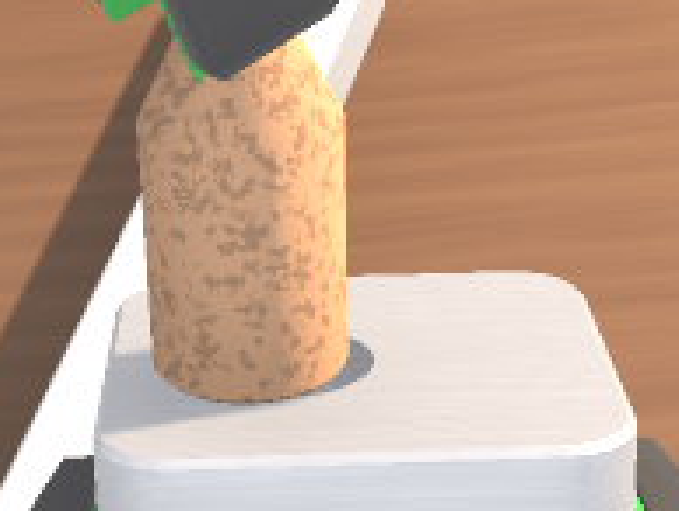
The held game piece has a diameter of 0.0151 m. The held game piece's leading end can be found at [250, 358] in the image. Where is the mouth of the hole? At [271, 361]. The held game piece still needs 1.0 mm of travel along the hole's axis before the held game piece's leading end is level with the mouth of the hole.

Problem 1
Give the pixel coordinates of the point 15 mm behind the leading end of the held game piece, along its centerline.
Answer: [243, 180]
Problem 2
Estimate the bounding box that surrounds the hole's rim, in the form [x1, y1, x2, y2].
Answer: [169, 325, 373, 400]
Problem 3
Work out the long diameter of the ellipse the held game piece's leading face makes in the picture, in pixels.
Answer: 181
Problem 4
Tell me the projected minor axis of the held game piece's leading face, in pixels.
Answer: 87
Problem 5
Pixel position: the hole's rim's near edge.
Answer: [273, 399]
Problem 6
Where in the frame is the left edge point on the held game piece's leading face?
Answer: [159, 361]
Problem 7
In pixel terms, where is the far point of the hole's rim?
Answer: [270, 326]
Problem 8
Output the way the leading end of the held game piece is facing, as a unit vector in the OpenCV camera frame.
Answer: [0.01, 0.86, 0.51]
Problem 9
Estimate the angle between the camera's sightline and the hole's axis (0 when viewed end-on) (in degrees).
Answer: 69
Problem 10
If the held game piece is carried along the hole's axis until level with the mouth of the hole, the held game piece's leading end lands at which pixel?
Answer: [251, 370]
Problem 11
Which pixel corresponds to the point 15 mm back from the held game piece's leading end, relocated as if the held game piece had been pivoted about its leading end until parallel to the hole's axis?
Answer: [243, 170]
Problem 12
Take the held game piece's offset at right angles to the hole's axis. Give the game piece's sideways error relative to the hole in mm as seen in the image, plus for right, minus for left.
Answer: -1.6 mm
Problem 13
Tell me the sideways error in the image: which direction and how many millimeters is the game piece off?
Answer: Left, 1.6 mm
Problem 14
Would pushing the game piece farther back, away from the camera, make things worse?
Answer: No
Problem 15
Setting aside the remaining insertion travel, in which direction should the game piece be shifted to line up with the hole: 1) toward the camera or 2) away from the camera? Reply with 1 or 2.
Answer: 2
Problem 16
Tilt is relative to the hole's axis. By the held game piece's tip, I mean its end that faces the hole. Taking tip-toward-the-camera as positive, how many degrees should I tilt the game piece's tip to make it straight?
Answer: 8 degrees
